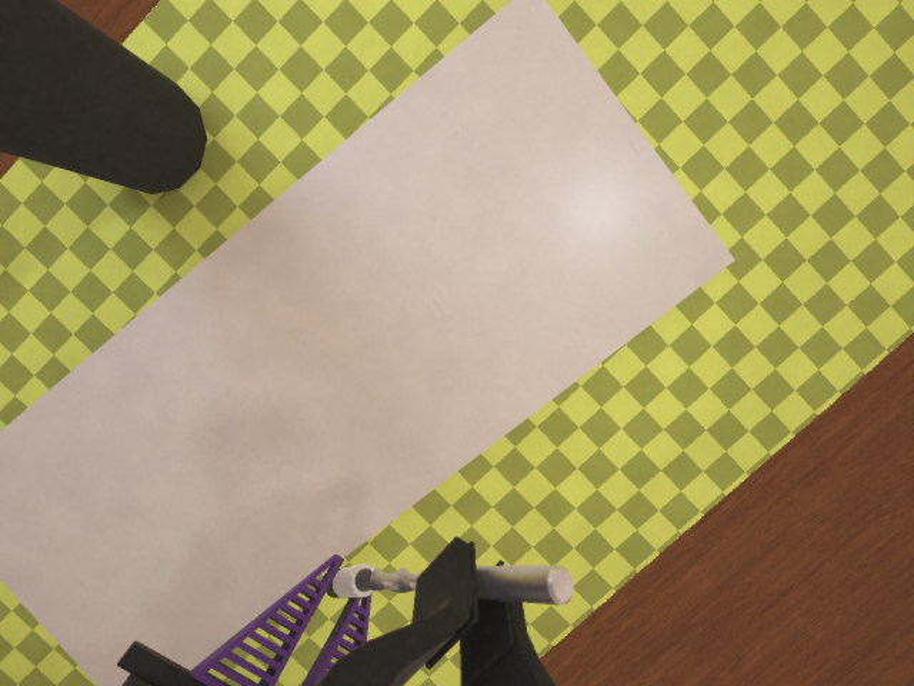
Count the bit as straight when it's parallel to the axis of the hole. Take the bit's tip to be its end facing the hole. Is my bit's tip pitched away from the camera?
No.
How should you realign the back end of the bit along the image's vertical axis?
Tilt it up
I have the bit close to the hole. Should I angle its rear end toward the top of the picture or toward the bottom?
Top
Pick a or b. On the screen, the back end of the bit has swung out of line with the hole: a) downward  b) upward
a
